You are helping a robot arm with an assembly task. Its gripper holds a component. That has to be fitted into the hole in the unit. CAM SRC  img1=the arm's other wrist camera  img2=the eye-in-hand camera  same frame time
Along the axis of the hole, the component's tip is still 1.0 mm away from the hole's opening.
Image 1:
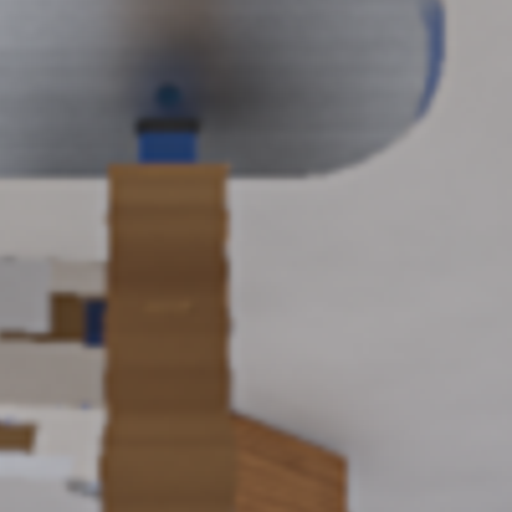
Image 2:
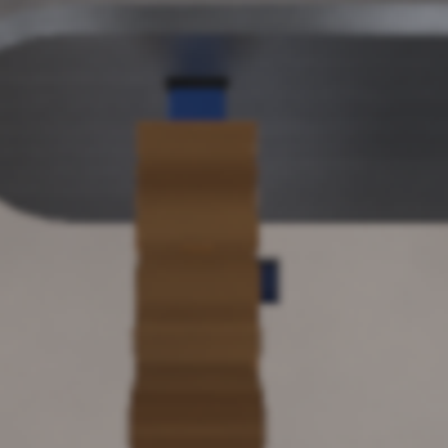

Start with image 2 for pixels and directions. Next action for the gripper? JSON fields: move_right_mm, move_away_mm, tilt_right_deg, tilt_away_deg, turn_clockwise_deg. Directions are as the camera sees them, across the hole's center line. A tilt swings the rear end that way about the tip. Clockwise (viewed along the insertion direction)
{"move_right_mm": 0.0, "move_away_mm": 0.0, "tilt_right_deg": 0, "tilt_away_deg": 0, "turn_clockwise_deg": 0}
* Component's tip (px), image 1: [167, 138]
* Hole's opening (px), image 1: [167, 129]
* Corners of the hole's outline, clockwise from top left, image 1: [135, 120], [200, 120], [200, 137], [135, 137]
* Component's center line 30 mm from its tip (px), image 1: [167, 450]
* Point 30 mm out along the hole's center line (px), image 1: [167, 438]
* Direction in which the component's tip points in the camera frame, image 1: [0.00, -0.87, 0.50]
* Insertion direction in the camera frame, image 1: [0.00, -0.87, 0.50]
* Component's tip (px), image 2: [197, 95]
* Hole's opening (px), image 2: [197, 86]
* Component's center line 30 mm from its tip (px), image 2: [197, 405]
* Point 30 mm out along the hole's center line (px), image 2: [197, 394]
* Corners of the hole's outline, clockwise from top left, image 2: [164, 78], [229, 78], [229, 94], [165, 94]
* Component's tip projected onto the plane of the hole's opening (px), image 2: [197, 86]
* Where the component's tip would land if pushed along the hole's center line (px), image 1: [167, 129]
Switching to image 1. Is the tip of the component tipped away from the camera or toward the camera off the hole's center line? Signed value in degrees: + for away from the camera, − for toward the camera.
0
